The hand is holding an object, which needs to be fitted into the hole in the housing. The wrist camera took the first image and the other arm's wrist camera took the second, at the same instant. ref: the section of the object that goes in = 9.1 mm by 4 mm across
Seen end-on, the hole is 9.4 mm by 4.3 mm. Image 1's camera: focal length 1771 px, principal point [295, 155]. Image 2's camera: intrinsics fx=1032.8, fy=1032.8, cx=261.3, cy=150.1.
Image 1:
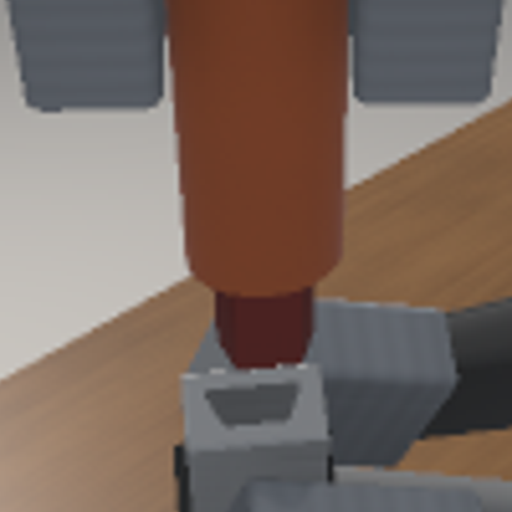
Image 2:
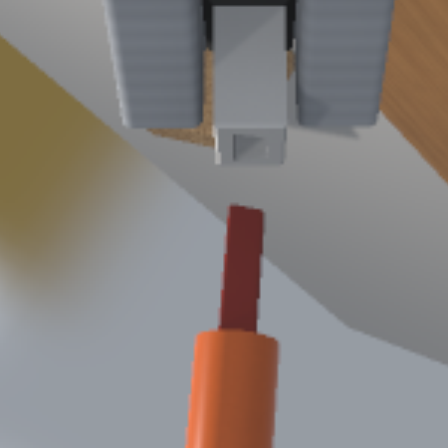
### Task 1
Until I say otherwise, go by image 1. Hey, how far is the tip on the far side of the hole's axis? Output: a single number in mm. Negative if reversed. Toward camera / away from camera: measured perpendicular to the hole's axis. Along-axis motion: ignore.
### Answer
1
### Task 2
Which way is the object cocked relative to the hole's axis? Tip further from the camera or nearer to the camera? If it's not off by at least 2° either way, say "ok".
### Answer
Nearer
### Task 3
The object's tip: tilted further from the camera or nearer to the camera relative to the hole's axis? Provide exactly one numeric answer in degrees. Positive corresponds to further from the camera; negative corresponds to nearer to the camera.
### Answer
-5
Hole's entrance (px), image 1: [254, 404]
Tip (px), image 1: [267, 351]
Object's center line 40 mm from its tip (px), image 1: [258, 43]
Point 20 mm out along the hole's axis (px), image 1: [251, 291]
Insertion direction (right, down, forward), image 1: [-0.01, 0.61, 0.80]
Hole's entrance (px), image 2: [250, 147]
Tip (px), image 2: [247, 216]
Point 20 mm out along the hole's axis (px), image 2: [251, 312]
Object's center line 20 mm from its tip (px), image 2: [233, 390]
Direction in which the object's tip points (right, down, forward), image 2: [0.07, -0.94, 0.34]
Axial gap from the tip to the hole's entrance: 9 mm
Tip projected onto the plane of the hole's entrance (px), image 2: [246, 143]
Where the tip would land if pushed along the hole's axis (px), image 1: [268, 399]
